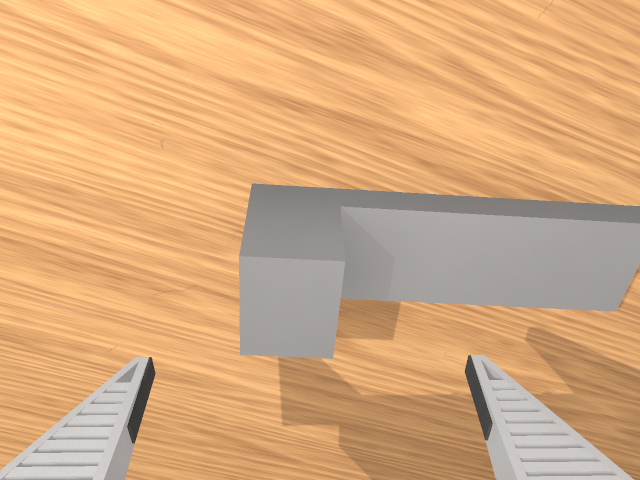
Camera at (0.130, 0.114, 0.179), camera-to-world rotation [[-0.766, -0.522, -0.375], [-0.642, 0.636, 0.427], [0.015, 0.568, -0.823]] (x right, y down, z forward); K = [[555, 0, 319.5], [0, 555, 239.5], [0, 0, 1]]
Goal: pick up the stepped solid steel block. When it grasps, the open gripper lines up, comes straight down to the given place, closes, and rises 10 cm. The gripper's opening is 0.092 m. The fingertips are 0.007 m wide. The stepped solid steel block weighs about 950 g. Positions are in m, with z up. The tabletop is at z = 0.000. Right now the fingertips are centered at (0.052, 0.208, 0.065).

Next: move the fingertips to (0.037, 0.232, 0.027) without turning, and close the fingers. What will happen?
The fingers miss it, and close on air.

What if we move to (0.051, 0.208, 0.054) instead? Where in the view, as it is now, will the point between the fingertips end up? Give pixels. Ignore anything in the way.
(313, 338)

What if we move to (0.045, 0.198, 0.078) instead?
(354, 390)

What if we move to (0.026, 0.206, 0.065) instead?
(378, 395)
